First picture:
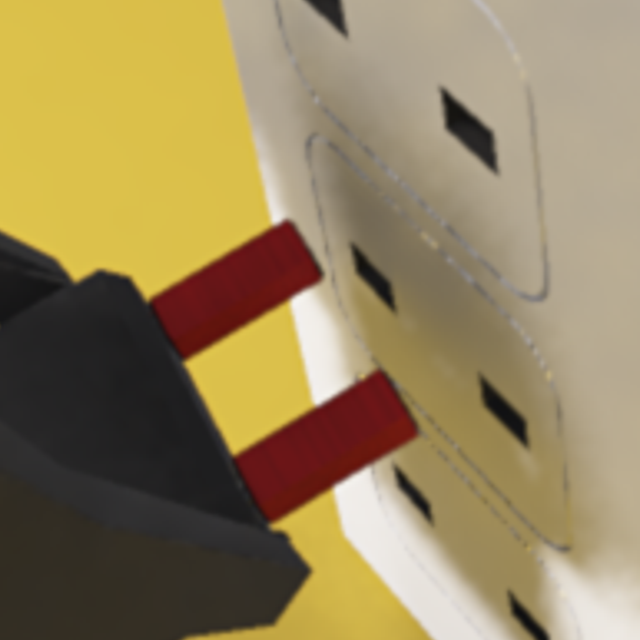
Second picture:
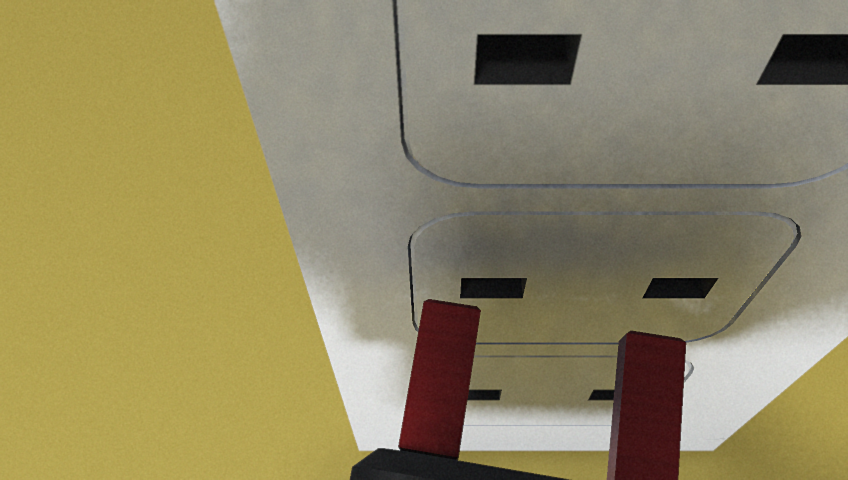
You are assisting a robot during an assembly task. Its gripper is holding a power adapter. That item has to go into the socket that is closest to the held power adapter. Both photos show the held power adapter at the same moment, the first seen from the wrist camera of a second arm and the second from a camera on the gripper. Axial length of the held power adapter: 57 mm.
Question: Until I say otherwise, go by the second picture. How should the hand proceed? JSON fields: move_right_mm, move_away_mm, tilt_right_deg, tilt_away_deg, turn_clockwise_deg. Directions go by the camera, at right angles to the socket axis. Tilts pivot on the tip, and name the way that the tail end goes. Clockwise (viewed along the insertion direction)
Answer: {"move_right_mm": 4.2, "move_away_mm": 4.2, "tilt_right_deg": 11, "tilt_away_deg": -9, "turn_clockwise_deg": 0}
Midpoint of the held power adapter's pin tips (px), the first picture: (354, 320)
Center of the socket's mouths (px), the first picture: (436, 342)
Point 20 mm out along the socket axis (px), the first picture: (262, 450)
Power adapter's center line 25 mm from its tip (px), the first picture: (126, 455)
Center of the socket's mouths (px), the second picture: (586, 288)
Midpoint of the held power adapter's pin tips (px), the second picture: (551, 321)
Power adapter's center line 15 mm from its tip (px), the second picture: (535, 460)
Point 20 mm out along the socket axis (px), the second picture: (605, 459)
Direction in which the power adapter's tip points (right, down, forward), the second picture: [0.16, -0.93, 0.32]
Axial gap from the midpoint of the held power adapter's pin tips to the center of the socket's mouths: 6 mm
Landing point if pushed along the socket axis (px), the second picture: (547, 275)
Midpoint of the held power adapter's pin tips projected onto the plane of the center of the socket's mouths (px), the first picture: (403, 290)
